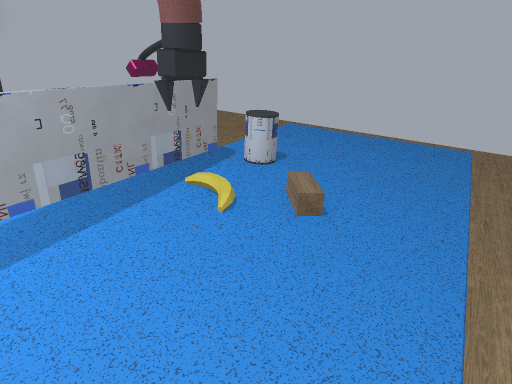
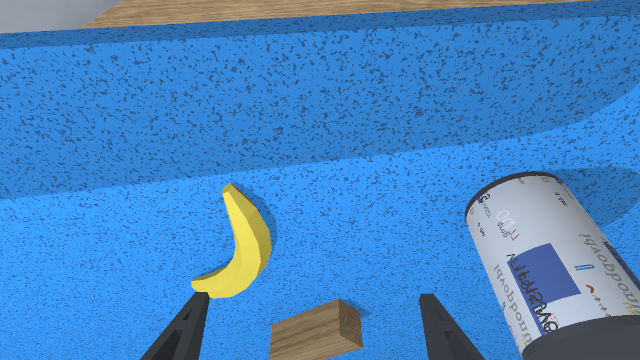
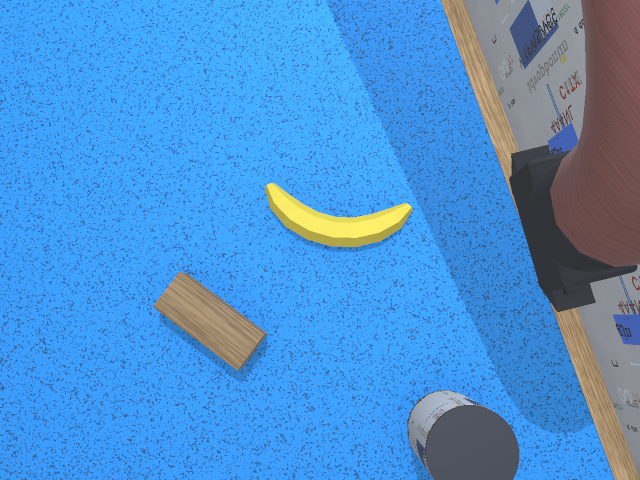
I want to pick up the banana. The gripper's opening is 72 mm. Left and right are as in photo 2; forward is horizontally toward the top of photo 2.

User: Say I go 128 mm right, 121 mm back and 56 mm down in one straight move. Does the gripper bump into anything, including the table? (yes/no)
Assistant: yes
